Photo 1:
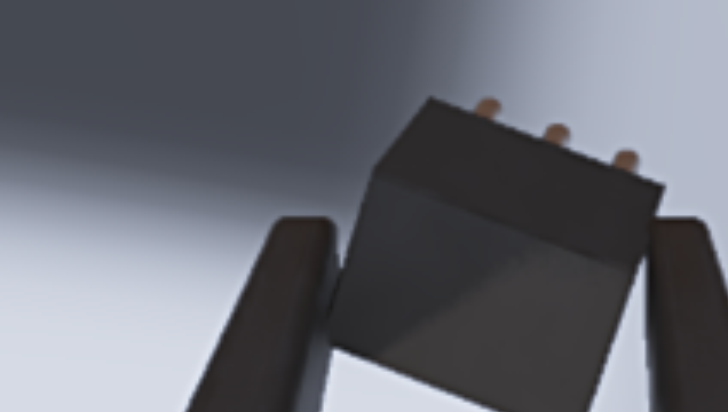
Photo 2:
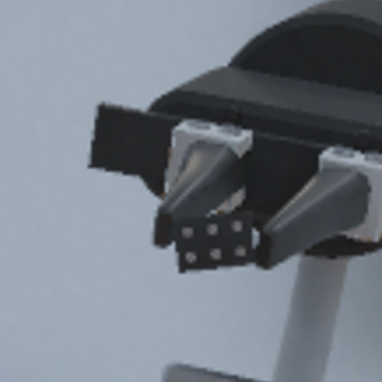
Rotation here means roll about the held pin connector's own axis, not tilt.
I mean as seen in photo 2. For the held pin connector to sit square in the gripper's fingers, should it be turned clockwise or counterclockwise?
clockwise
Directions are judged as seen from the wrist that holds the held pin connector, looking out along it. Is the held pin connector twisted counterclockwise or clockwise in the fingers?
clockwise
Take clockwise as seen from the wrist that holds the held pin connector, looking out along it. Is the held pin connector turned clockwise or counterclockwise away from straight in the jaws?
clockwise
